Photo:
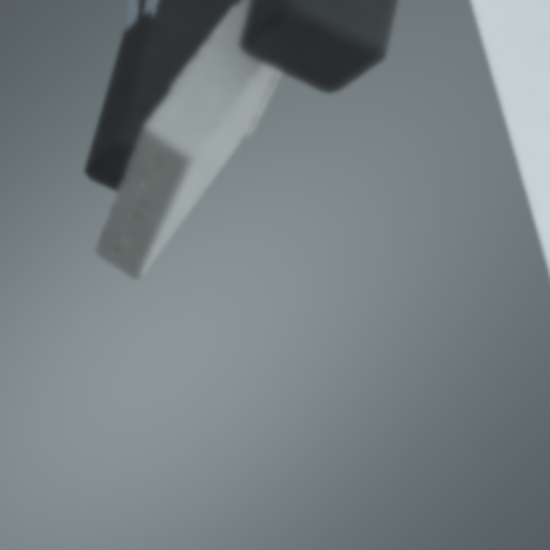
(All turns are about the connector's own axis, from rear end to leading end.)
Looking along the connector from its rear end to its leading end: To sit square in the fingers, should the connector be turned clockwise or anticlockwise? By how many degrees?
Anticlockwise, 16°
